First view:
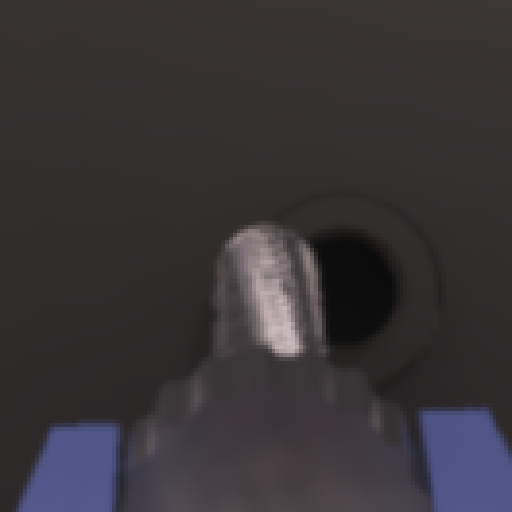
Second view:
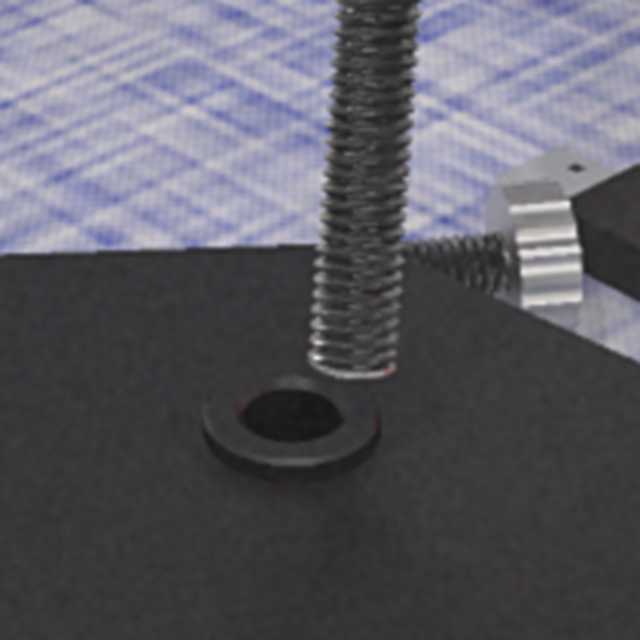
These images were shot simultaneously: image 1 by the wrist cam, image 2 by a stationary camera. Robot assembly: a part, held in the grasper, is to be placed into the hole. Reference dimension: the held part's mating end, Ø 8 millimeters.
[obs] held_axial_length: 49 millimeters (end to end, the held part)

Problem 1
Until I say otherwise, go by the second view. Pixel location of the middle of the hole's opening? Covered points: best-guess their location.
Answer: (291, 409)
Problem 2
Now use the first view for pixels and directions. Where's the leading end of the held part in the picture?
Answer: (267, 271)
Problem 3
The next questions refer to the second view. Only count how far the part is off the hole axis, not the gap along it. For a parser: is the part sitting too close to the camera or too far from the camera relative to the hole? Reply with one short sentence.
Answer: It is too close to the camera.
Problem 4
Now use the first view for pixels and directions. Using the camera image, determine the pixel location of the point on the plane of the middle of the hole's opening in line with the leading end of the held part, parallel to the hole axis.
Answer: (267, 271)
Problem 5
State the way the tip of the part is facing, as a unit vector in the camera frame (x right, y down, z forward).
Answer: [0.05, -0.20, 0.98]
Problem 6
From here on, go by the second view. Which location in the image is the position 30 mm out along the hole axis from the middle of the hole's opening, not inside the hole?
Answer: (287, 123)
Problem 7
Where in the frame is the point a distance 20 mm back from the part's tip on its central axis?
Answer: (367, 149)
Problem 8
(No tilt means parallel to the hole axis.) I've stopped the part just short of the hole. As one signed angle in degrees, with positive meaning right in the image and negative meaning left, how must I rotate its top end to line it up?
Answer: -4°
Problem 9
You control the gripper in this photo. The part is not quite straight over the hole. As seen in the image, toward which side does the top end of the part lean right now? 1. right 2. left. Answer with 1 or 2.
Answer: 1
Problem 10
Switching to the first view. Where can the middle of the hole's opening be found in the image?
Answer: (342, 292)
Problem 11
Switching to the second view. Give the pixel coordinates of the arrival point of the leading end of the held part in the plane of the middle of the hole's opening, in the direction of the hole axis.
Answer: (351, 430)
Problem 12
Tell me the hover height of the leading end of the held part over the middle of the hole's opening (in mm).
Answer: 6.7
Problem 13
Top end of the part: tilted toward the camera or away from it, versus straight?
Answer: Away
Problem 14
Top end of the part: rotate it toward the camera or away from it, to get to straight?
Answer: Toward
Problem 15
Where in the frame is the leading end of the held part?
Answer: (351, 368)
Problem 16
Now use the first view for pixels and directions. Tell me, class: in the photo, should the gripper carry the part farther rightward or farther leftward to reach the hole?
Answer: It should carry it farther rightward.
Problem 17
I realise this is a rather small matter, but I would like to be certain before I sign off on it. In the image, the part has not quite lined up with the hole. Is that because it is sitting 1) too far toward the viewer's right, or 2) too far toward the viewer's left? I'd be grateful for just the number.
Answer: 2
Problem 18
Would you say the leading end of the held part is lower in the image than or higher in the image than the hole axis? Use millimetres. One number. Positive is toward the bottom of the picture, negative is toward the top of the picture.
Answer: -1.6
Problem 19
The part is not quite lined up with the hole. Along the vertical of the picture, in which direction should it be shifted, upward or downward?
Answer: Downward
